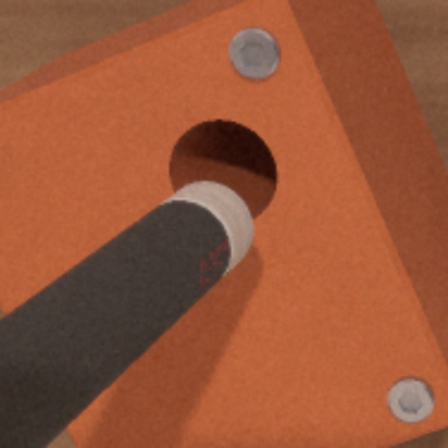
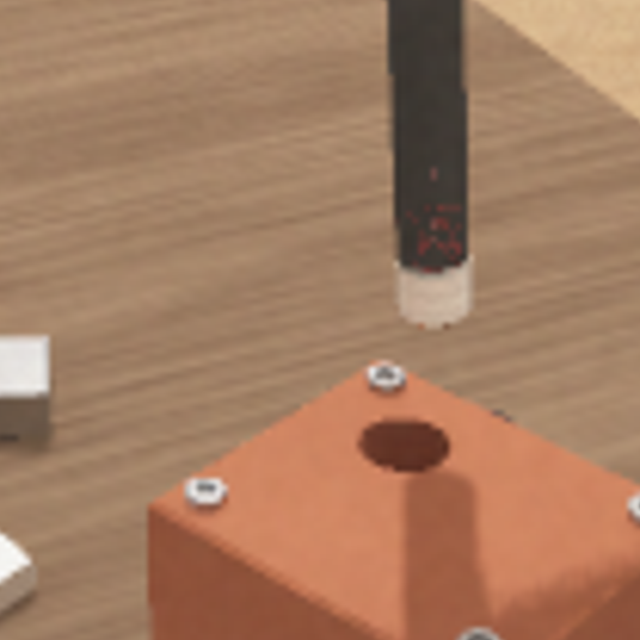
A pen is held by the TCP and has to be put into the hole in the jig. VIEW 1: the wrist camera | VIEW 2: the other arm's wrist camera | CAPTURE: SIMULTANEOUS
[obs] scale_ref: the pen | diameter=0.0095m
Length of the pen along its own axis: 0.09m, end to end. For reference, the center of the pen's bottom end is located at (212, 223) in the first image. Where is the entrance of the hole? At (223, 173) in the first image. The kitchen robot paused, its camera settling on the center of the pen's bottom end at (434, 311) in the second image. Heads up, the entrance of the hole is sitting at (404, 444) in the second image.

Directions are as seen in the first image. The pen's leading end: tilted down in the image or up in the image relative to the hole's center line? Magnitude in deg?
1 deg down
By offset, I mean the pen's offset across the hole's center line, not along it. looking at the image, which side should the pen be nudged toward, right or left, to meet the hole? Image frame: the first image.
left
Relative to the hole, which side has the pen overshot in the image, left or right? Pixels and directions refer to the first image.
Right
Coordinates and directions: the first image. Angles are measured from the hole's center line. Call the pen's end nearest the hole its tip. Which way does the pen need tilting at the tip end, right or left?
Left
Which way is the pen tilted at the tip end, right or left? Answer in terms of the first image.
Right
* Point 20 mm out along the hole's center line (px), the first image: (182, 221)
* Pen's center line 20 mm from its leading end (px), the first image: (145, 279)
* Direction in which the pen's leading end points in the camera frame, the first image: [0.14, -0.35, 0.93]
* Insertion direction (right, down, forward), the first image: [0.06, -0.37, 0.93]
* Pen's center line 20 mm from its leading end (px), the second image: (430, 178)
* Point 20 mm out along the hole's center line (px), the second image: (413, 319)
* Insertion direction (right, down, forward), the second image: [-0.06, 0.81, 0.58]
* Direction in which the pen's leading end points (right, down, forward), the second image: [0.03, 0.80, 0.60]
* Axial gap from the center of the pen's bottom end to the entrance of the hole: 20 mm
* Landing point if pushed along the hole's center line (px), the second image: (425, 439)
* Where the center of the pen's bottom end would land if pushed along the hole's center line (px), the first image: (250, 174)
